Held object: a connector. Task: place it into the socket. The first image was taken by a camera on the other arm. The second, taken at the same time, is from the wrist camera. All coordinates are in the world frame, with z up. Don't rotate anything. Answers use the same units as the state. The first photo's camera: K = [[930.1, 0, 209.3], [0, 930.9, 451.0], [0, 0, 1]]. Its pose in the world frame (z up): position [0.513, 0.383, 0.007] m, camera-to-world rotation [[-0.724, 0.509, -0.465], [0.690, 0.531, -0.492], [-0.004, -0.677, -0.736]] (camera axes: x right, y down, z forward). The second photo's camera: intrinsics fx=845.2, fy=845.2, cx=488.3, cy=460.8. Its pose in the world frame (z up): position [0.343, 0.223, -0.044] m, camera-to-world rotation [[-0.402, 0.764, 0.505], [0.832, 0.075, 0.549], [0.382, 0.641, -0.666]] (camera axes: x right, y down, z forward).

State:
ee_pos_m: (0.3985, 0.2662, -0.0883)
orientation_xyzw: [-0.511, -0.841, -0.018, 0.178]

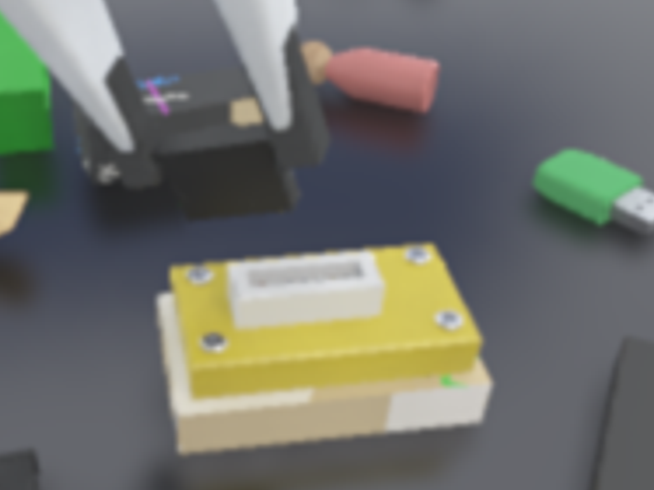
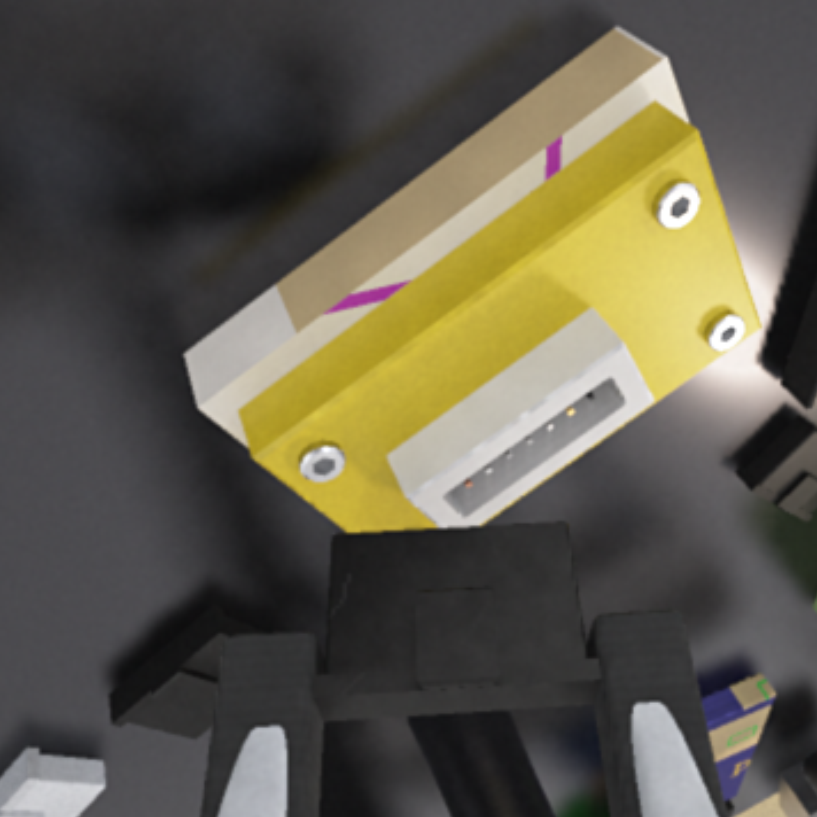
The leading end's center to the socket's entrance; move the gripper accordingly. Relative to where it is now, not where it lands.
(-0.0046, 0.0141, -0.0110)
